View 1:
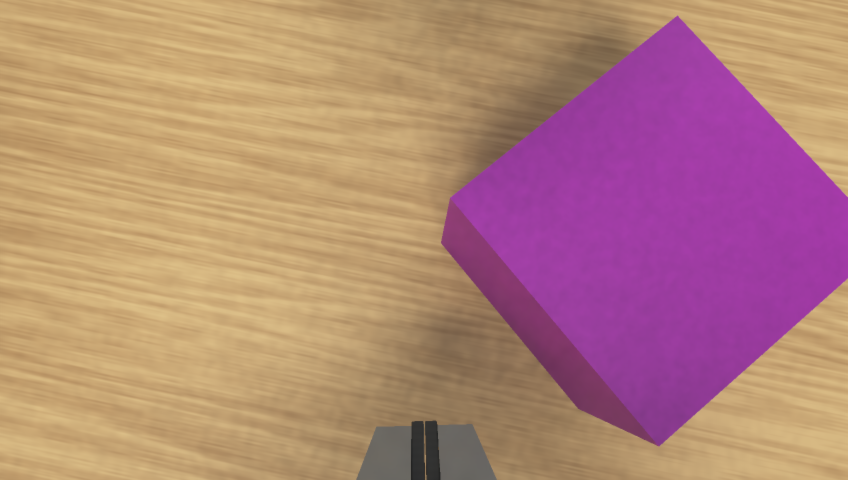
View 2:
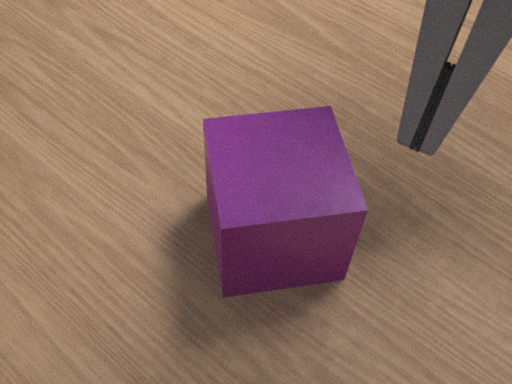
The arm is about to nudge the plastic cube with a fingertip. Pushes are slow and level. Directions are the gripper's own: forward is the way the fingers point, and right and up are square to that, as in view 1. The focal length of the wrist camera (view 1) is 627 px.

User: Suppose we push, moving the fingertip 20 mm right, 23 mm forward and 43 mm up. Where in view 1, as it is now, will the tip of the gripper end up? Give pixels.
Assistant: (530, 176)

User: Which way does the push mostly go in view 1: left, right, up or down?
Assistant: up

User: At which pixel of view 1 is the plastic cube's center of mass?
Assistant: (620, 242)

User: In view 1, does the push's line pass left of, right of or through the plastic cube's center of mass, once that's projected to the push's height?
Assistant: Left of it

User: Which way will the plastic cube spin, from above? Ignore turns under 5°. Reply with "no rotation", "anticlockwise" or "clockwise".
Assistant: clockwise

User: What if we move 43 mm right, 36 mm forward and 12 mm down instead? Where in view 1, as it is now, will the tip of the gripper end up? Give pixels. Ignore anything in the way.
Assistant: (609, 395)

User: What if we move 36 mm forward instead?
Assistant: (420, 353)

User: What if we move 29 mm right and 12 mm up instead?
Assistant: (601, 393)
